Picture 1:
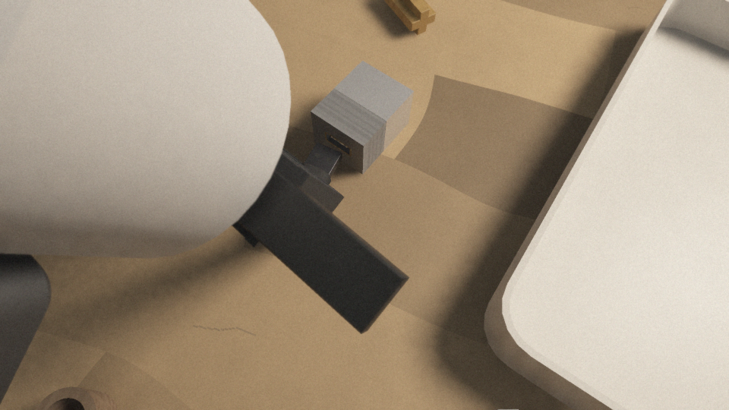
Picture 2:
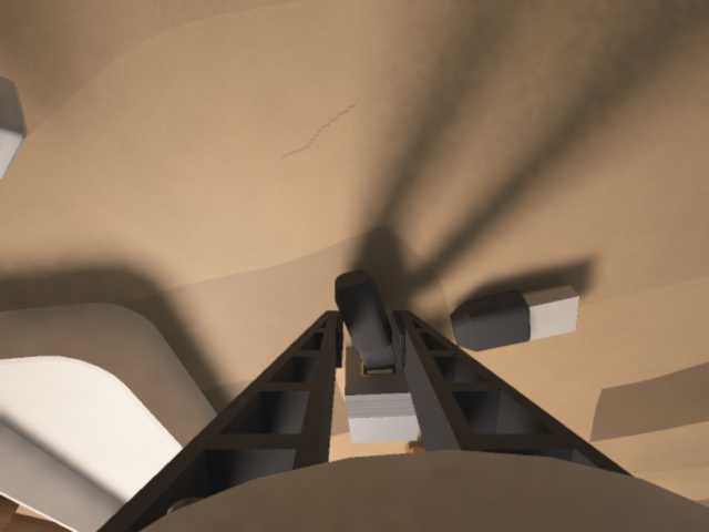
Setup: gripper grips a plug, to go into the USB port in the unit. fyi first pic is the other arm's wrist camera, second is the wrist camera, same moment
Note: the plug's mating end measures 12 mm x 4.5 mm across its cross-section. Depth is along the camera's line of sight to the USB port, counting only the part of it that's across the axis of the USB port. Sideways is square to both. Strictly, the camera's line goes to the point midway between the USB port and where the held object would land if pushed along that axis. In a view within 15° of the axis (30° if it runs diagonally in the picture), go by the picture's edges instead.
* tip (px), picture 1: [329, 150]
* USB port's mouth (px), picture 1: [338, 144]
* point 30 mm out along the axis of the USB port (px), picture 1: [291, 193]
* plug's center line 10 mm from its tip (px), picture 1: [318, 168]
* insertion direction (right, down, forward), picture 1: [0.60, -0.71, 0.37]
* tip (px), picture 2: [381, 361]
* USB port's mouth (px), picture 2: [379, 368]
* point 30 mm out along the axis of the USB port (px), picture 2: [377, 312]
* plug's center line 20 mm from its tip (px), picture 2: [368, 325]
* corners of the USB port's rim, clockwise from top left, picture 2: [363, 363], [395, 362], [396, 373], [363, 374]
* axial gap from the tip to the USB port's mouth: 4.8 mm
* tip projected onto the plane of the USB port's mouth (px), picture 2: [381, 369]
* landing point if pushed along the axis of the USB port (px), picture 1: [336, 142]
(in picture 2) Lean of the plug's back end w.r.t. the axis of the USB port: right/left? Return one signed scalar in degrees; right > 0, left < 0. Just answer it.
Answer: -12
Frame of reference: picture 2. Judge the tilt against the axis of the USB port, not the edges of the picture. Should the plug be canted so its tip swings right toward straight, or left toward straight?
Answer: Left
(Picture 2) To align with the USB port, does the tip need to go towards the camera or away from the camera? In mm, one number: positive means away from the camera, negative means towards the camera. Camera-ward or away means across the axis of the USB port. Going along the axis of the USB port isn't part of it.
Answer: +0.4
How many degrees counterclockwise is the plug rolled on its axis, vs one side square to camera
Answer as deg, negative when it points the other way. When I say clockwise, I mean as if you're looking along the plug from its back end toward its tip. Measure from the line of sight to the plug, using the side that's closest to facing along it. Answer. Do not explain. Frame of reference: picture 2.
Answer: -12
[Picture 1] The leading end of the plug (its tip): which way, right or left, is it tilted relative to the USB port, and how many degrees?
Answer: Left, 11°
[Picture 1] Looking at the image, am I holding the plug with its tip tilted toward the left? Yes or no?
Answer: Yes
